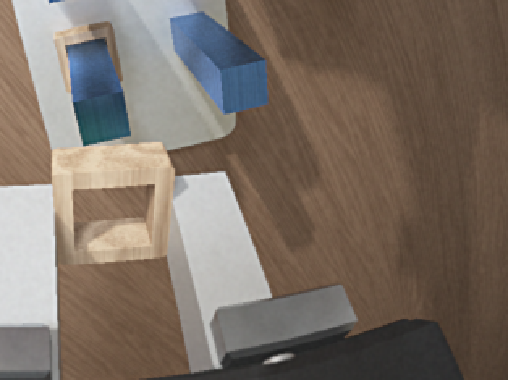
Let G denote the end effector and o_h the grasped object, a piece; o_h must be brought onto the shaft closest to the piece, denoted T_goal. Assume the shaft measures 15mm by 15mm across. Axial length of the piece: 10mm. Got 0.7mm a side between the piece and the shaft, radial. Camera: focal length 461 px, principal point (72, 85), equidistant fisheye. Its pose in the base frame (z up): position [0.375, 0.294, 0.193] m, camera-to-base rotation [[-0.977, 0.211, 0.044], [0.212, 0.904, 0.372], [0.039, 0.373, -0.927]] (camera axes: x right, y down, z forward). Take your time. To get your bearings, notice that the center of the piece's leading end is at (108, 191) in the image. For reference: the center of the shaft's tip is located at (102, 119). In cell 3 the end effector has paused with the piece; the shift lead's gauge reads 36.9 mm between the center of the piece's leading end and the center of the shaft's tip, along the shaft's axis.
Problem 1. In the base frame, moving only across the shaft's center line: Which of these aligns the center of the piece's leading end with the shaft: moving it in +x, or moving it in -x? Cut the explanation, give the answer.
-x
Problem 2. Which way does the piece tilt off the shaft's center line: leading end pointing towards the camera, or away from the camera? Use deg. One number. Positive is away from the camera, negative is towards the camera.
0
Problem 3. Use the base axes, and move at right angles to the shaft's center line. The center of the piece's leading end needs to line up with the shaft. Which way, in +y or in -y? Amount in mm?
1 mm +y
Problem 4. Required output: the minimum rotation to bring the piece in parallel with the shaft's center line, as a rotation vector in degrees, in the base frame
[0, 0, 0]
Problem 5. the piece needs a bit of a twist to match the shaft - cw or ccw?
ccw
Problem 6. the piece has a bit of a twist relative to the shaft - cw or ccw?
cw
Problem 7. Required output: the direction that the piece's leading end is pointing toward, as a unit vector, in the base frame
[0.00, 0.00, -1.00]
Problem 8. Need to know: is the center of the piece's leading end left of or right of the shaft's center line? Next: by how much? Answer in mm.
2 mm left
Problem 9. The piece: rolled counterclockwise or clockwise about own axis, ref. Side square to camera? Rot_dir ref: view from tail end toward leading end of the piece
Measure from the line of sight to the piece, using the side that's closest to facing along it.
Clockwise
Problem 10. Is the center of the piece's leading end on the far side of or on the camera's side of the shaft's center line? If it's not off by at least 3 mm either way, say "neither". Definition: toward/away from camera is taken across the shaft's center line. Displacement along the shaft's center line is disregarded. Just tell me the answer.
neither
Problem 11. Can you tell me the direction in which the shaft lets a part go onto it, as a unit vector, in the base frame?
[0.00, 0.00, -1.00]
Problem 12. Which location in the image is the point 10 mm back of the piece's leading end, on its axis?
(113, 219)
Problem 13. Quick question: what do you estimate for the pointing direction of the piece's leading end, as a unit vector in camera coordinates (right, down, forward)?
[-0.04, -0.37, 0.93]
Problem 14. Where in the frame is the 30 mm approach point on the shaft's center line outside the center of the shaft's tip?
(114, 175)
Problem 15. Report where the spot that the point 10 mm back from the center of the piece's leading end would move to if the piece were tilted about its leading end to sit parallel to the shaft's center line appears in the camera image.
(113, 219)
